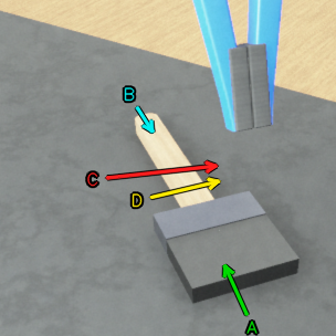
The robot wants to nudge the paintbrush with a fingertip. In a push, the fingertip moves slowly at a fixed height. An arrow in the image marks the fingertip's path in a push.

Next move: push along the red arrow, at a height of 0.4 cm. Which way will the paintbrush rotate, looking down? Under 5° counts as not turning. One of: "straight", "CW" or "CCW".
CW
